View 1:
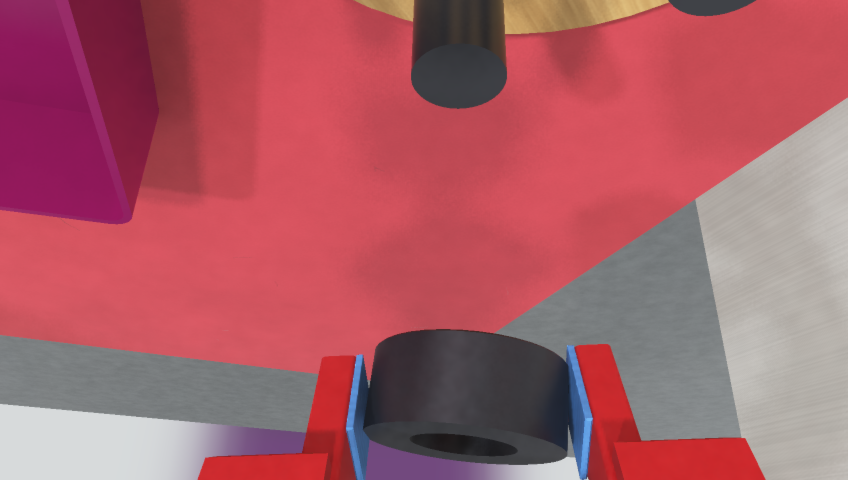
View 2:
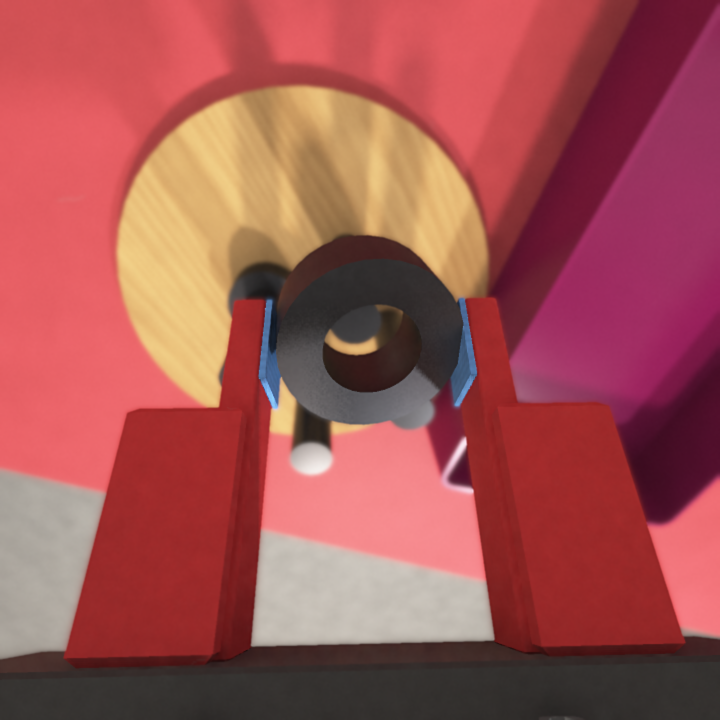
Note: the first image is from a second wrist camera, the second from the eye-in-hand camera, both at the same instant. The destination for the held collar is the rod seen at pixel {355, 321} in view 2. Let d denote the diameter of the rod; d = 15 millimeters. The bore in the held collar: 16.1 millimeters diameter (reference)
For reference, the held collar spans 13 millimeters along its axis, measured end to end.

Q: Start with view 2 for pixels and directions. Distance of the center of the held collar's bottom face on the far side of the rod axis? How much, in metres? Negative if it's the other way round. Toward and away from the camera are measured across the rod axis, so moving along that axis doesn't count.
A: -0.021

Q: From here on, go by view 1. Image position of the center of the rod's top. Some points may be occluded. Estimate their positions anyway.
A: (458, 78)

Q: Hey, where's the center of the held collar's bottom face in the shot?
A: (470, 362)

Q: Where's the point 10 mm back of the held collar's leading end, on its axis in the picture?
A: (464, 426)

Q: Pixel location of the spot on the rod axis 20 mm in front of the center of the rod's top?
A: (459, 187)

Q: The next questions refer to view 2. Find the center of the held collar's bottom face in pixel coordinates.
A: (359, 316)

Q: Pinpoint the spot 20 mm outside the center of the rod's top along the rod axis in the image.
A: (359, 358)

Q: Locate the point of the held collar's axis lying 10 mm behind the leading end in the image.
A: (369, 343)

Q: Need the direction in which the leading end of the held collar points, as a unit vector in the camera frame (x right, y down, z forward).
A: [-0.16, -0.52, 0.84]

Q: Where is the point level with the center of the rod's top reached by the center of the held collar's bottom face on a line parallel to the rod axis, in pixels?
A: (350, 251)

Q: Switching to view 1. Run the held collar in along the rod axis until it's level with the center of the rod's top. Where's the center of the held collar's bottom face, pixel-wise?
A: (468, 154)

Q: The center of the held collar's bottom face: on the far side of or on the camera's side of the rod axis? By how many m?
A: far side, 0.021 m

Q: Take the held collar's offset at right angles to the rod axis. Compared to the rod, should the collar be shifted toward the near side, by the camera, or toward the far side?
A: Toward the near side, 21 mm.
